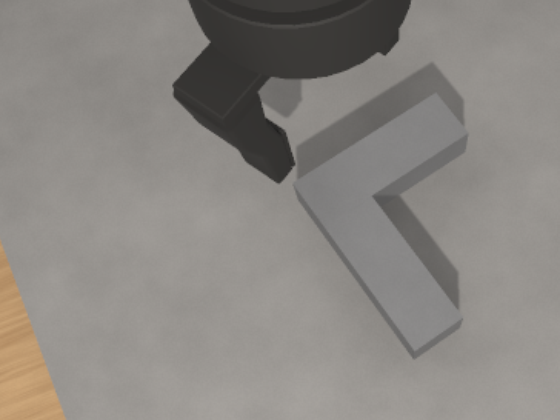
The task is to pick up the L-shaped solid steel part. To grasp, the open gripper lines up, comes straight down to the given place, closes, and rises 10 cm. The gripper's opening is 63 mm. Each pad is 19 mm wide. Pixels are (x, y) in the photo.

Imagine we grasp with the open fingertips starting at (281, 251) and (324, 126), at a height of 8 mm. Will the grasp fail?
Yes.
